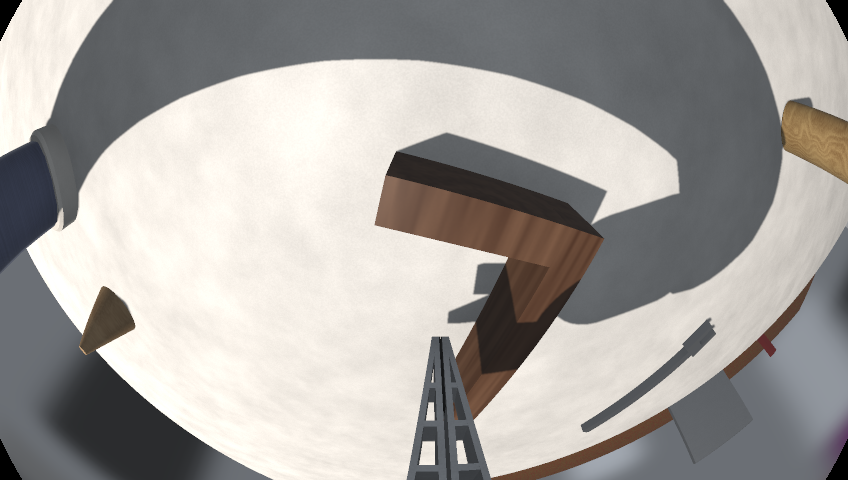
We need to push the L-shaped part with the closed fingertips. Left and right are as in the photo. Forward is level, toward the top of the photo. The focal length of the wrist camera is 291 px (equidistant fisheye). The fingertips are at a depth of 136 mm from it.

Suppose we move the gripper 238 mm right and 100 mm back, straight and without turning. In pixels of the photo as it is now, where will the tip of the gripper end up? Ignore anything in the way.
[675, 380]

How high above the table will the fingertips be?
15 mm

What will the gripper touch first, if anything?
The L-shaped part
